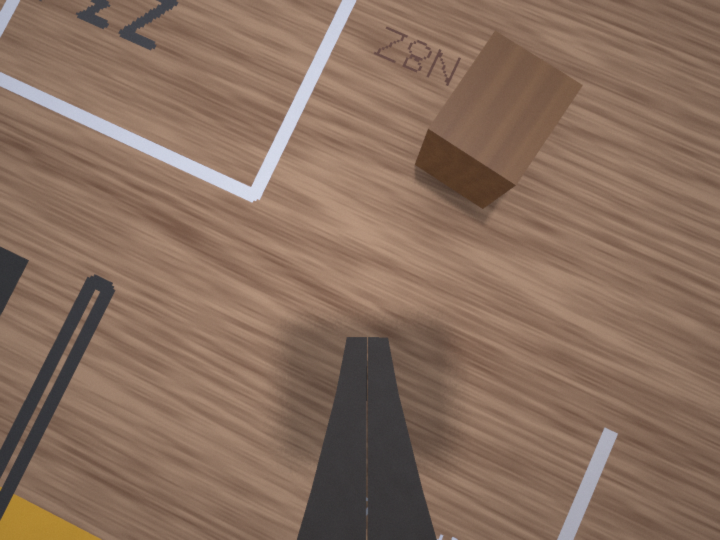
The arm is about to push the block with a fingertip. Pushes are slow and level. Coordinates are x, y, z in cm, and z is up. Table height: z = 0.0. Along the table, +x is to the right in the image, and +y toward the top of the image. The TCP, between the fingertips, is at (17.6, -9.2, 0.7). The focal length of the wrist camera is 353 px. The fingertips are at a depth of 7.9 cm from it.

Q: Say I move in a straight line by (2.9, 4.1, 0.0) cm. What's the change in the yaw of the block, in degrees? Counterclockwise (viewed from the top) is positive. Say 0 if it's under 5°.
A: 27

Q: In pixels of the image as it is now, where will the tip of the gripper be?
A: (494, 180)

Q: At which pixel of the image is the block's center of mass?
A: (488, 129)
